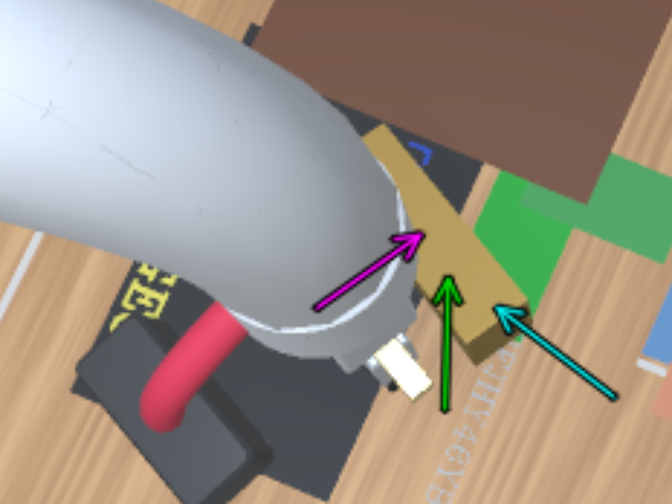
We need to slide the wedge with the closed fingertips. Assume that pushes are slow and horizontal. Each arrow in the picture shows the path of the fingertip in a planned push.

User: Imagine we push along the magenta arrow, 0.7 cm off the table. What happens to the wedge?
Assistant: It slides, and turns clockwise by about 25° (seen from above).

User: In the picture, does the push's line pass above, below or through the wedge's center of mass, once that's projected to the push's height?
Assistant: Above it

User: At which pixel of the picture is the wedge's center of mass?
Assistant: (447, 264)

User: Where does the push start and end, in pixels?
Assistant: From (316, 308) to (419, 235)
